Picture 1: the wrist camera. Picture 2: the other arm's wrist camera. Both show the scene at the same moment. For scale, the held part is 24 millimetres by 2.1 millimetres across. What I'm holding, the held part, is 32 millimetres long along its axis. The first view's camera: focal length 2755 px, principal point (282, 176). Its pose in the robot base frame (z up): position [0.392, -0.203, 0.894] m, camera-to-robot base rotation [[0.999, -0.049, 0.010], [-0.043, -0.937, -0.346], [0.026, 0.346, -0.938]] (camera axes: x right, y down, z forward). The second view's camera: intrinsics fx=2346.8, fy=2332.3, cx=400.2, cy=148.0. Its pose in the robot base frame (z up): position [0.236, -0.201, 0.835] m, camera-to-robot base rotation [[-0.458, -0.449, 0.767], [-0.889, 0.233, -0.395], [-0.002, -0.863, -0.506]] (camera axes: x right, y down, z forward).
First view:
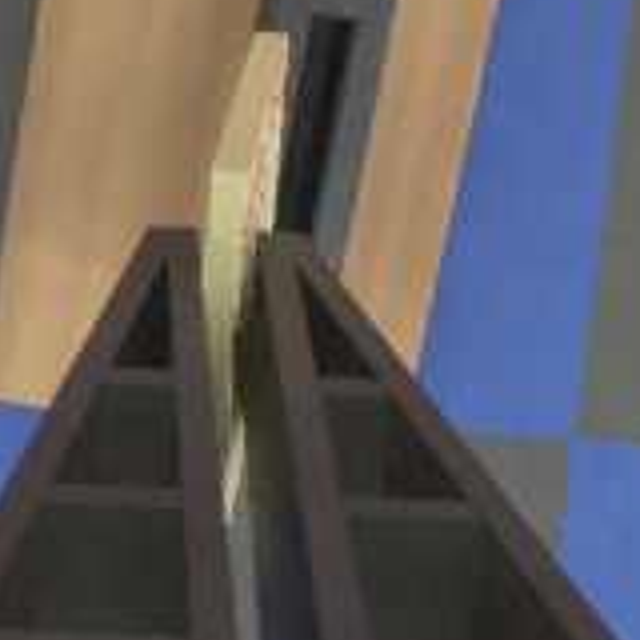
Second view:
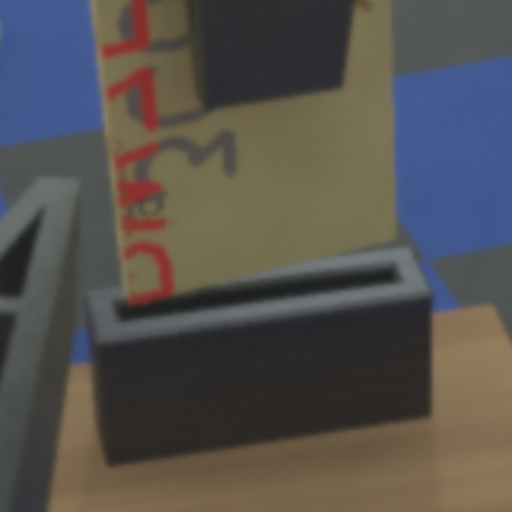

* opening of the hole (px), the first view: (298, 193)
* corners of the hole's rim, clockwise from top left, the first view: (311, 17), (353, 24), (285, 360), (245, 354)
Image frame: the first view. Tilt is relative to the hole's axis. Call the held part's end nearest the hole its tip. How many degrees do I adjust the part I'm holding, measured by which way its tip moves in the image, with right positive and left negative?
-5°
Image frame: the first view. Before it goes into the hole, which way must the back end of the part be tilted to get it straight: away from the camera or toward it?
The back end must be tilted 4° away from the camera.
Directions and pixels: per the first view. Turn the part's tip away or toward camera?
toward
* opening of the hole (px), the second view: (258, 290)
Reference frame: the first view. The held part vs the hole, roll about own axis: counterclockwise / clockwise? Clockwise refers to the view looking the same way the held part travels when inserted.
counterclockwise
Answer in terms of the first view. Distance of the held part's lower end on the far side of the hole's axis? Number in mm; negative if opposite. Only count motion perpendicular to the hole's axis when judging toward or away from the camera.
-1
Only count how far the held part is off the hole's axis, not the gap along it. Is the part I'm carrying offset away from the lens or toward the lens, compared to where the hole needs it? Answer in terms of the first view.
It's offset toward the lens.
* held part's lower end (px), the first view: (258, 207)
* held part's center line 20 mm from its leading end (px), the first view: (232, 308)
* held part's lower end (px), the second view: (261, 266)
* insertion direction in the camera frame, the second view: [0.00, 0.86, 0.51]
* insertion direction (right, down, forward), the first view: [-0.03, -0.35, 0.94]
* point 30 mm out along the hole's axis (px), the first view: (314, 375)
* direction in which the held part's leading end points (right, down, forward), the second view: [0.02, 0.80, 0.60]
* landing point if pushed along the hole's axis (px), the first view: (257, 183)
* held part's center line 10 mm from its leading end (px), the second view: (255, 174)
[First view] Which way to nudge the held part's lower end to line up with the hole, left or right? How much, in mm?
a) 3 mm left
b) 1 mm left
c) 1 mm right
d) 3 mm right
d
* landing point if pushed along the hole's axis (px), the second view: (263, 308)
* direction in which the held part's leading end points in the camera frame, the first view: [0.07, -0.29, 0.96]
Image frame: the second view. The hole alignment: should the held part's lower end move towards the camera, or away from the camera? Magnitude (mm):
3 mm away
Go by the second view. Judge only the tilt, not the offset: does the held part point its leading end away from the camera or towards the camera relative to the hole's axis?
away
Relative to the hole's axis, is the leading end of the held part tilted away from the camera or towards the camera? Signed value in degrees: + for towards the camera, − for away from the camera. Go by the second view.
-6
